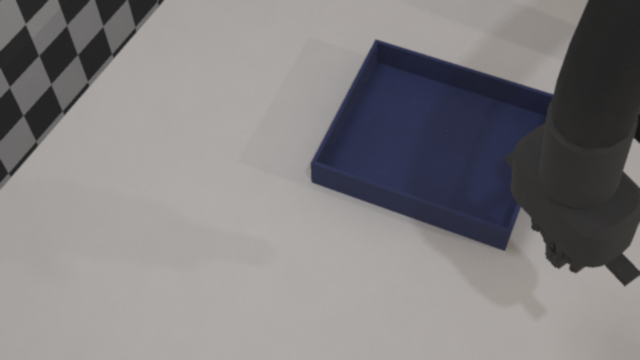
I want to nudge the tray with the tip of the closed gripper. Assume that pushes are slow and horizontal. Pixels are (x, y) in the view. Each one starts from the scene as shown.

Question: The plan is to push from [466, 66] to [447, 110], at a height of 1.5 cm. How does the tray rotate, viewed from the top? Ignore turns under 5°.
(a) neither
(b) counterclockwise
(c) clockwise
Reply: a

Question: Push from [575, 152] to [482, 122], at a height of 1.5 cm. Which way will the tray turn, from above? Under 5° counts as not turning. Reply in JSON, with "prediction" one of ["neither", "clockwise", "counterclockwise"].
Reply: {"prediction": "counterclockwise"}

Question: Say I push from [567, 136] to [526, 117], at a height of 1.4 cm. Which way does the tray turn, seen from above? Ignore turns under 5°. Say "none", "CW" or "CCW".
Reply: CCW

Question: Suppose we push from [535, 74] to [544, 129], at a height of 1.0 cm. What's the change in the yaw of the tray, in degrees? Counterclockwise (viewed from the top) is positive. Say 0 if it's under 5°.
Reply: -17

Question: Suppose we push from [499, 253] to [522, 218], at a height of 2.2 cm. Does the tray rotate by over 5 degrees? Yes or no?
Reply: Yes
